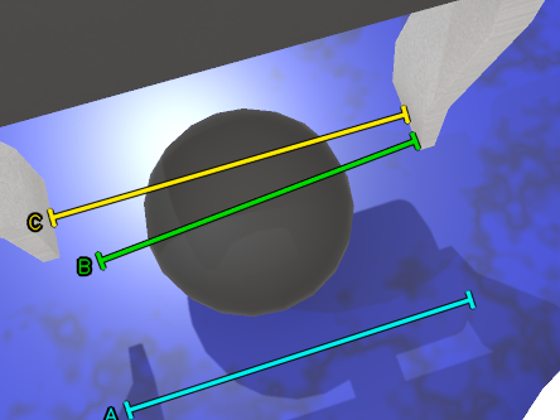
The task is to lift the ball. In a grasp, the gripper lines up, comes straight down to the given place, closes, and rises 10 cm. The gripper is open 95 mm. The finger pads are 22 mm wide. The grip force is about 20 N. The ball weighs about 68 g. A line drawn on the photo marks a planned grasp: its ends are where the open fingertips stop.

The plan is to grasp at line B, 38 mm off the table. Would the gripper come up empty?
No
